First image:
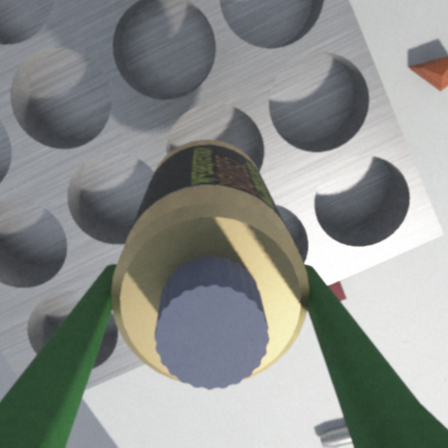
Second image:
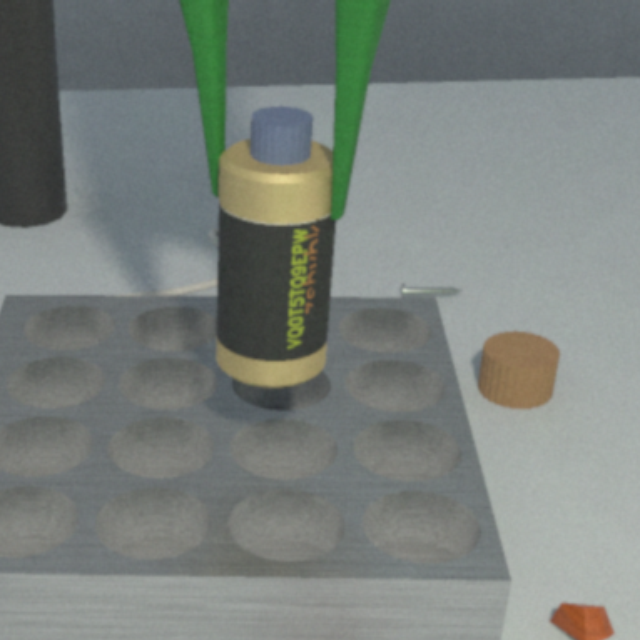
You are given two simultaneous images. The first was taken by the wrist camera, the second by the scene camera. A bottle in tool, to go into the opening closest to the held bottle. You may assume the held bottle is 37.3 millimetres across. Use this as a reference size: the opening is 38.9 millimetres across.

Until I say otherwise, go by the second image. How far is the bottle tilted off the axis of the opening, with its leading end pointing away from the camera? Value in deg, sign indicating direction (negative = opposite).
-1
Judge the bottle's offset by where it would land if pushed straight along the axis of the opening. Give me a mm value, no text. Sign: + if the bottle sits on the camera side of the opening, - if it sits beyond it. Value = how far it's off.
4.2
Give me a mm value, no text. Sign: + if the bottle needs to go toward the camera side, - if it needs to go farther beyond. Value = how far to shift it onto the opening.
-4.2
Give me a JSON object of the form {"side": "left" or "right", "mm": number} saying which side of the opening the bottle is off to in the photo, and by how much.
{"side": "left", "mm": 5.6}
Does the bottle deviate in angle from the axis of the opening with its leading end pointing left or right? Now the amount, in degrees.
1° left
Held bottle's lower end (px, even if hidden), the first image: (206, 195)
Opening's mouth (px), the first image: (215, 152)
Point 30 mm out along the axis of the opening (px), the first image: (216, 170)
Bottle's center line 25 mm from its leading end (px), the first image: (207, 219)
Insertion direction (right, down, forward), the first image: [-0.01, -0.23, 0.97]
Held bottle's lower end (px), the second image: (270, 362)
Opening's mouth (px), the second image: (283, 448)
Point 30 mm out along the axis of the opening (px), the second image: (286, 377)
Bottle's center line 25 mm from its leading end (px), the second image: (273, 296)
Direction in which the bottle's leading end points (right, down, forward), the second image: [-0.01, 0.82, 0.57]
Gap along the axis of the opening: 38.3 mm
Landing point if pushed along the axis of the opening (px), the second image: (268, 454)
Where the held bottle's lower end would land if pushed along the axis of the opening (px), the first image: (206, 167)
